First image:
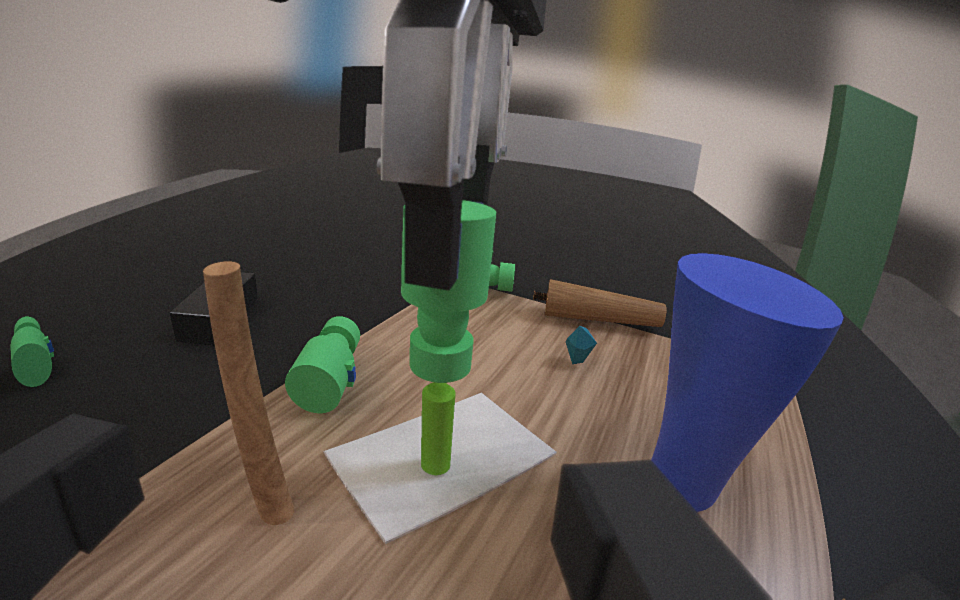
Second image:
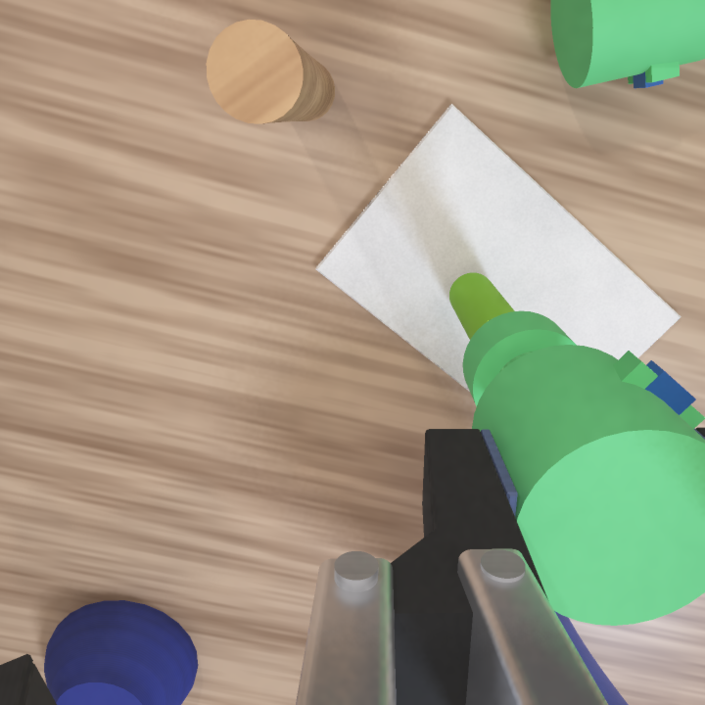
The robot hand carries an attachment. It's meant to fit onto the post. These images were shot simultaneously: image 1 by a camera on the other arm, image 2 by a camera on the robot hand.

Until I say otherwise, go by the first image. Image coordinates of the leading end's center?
(440, 365)
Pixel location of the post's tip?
(439, 388)
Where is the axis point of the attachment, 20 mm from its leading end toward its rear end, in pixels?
(442, 320)
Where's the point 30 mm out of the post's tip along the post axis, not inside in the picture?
(442, 322)
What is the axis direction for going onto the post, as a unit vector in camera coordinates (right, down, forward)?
[-0.09, 0.91, 0.41]
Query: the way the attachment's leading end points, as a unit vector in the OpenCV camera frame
[-0.09, 0.91, 0.41]
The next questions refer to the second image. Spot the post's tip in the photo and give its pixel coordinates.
(505, 345)
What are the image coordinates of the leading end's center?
(516, 362)
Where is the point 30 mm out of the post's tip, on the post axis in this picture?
(540, 398)
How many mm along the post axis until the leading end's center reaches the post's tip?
11.0 mm
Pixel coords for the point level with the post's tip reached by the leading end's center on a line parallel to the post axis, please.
(505, 345)
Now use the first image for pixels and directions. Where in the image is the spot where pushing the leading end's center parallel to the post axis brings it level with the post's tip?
(439, 388)
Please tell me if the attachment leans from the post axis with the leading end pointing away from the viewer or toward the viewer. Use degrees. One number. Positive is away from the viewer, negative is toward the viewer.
0
